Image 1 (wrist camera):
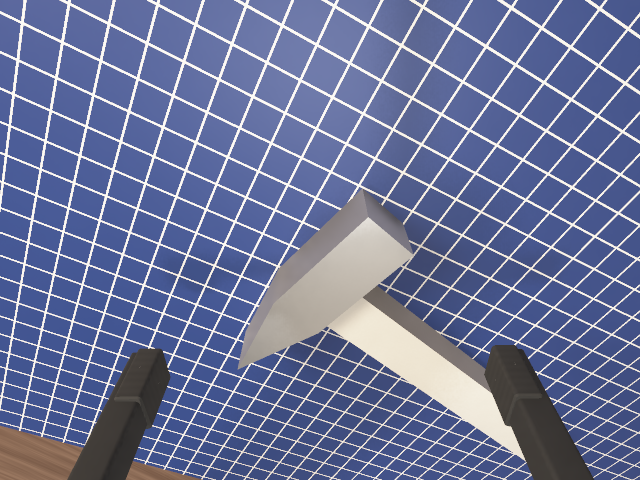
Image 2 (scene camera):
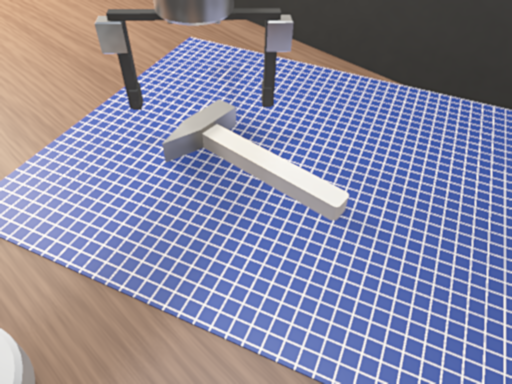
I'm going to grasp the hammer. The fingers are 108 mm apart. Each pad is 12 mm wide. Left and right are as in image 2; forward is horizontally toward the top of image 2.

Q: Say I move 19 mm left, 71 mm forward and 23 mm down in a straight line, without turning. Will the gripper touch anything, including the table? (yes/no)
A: no
